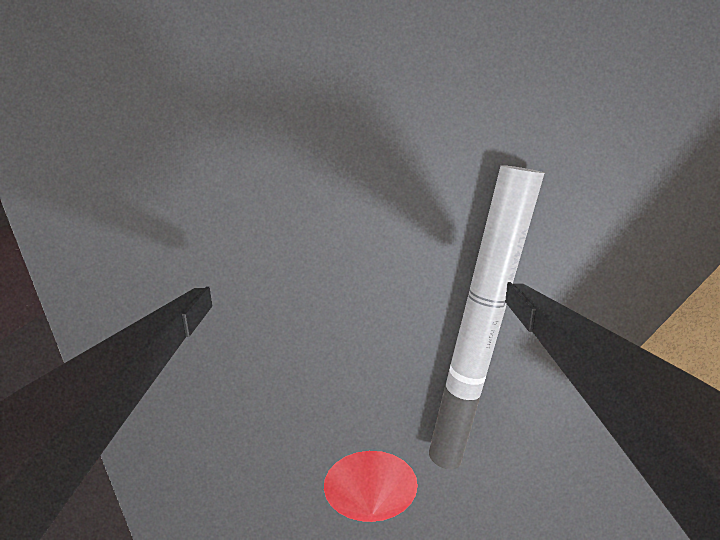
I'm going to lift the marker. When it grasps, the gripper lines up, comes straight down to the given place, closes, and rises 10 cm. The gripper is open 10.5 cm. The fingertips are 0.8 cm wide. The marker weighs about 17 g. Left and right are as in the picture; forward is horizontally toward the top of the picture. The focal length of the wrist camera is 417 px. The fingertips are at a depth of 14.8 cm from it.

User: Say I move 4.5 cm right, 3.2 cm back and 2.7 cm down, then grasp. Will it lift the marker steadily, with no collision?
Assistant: Yes.
